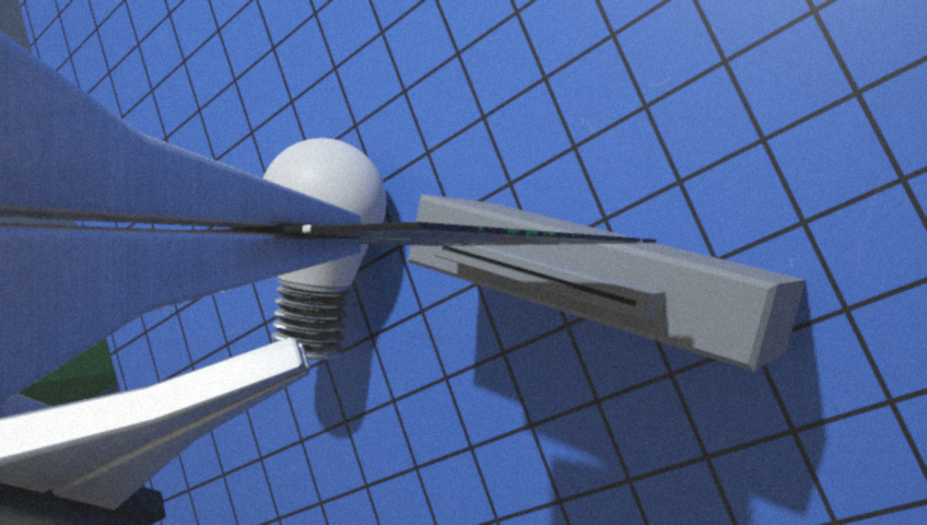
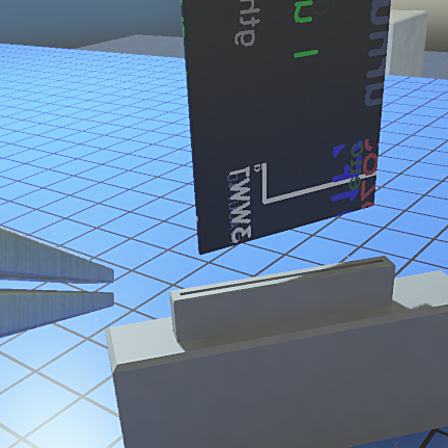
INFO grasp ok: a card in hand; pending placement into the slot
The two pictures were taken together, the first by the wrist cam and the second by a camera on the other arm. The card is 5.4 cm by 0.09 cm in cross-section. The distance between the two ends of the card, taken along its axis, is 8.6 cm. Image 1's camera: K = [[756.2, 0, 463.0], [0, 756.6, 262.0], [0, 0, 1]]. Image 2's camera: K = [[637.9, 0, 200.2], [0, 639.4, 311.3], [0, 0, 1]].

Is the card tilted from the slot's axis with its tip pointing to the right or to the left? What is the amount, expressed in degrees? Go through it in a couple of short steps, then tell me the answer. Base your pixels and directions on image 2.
Tip at (291, 228)
50 mm back along its center line: (293, 20)
If it were straight, that would be at (293, 20)
The difference has a component of 0.0 px to the left
At about 4.58 px/mm, that's 0.0 / 4.58 = 0.0 mm
Its tail end leans asin(0.0 / 50) = 0° that way
Answer: 0 deg
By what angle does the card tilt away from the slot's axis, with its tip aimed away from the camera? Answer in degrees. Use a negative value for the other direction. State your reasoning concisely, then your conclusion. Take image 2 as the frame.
Tip at (291, 228)
50 mm back along its center line: (293, 20)
If it were straight, that would be at (293, 20)
The difference has a component of 0.0 px further from the camera
At about 0.61 px/mm, that's 0.0 / 0.61 = 0.0 mm
Its tail end leans asin(0.0 / 50) = 0° that way
Answer: 0
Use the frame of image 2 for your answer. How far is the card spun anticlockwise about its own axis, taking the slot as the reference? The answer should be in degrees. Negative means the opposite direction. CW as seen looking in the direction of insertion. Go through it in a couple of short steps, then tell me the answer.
Across its tip, its midline runs from (204, 253) to (368, 206)
Matched to the slot, that would run from (195, 243) to (382, 214)
So it's rolled about 14° anticlockwise
Answer: 14
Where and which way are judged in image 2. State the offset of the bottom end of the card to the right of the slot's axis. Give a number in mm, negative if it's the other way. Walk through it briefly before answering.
Tip at (291, 228), slot at (284, 276)
Gap along the axis ≈ 8.9 mm
Pushed straight in, it lands at (290, 259)
Its miss has a component of 6.7 px to the right
Scale that way ≈ 3.85 px/mm
Offset = 6.7 / 3.85 = 1.7 mm
Answer: 1.7
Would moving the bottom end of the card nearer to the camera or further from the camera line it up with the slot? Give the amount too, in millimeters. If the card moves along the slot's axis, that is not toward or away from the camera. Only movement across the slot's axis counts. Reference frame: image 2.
Nearer, 9.8 mm
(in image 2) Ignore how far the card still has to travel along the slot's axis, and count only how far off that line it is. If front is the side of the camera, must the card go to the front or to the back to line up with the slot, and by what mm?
To the front, 9.8 mm.
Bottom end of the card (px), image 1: (541, 243)
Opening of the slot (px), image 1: (531, 273)
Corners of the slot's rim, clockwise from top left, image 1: (445, 245), (633, 299), (631, 305), (444, 250)
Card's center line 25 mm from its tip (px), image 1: (485, 240)
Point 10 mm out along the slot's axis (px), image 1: (512, 274)
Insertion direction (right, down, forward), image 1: [0.53, 0.00, 0.85]
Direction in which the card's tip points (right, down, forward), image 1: [0.53, 0.00, 0.85]
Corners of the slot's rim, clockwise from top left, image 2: (183, 292), (378, 259), (380, 262), (184, 295)
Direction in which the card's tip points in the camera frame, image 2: [0.06, 0.85, 0.52]
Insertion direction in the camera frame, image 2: [0.06, 0.85, 0.52]
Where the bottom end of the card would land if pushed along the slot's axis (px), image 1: (557, 243)
